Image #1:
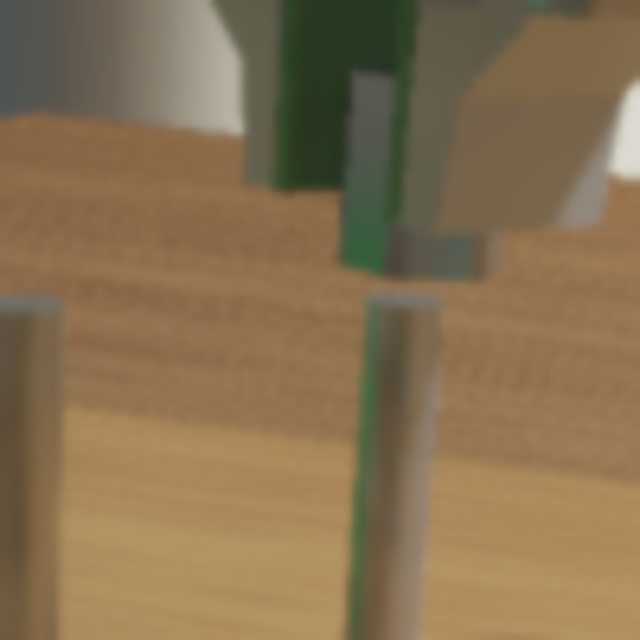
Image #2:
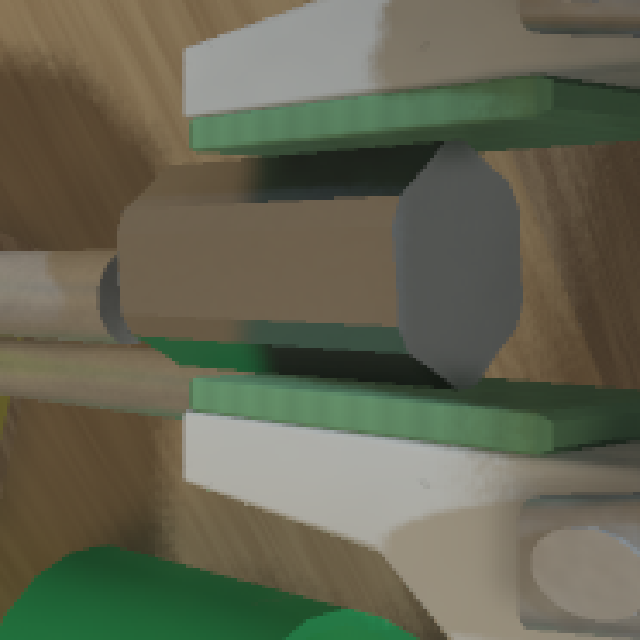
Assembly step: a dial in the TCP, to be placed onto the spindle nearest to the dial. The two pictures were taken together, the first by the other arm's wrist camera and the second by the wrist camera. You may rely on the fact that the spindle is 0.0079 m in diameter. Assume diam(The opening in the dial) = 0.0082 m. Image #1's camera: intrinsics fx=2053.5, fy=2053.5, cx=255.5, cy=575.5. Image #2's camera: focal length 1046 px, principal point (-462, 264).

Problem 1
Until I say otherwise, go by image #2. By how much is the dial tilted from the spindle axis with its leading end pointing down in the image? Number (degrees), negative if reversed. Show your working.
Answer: Leading end at (178, 264)
10 mm back along its center line: (313, 264)
If it were straight, that would be at (313, 264)
The difference has a component of 0.0 px up in the image
At about 13.97 px/mm, that's 0.0 / 13.97 = 0.0 mm
Its tail end leans asin(0.0 / 10) = 0° that way
Answer: 0
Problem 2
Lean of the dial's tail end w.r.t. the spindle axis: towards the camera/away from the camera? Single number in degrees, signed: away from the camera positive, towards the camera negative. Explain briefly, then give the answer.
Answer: If it were straight, the dial would be seen about 56° from end-on
It's seen about 56° from end-on
Its tail end leans 56 - 56 = 0°
Answer: 0
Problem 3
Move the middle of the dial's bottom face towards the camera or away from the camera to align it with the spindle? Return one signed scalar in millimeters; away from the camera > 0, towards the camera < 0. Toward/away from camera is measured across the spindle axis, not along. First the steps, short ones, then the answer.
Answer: Image #2: leading end at (178, 264), spindle at (130, 297)
Image #1: leading end at (419, 268), spindle at (405, 298)
Let g be the gap along the axis, d the offset away from image #2's camera, and s the offset downward in image #2
s ≈ -2.7 mm
In image #2 it looks 3.3 mm out along the axis: 0.81 g + 0.59 d + 0.01 s = 3.3
In image #1 it looks 3.0 mm out along the axis: 0.98 g - 0.12 d + 0.15 s = 3.0
Solving: g = 3.6 mm, d = 0.7 mm
Answer: -0.7
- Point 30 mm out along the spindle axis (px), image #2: (619, 312)
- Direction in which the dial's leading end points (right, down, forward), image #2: [-0.42, 0.00, 0.91]
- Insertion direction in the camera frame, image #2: [-0.42, 0.00, 0.91]
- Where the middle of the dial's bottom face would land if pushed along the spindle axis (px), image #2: (136, 264)
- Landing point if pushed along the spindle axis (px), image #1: (416, 304)
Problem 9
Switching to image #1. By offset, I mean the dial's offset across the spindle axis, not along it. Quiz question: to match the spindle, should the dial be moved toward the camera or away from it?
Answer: Away from it
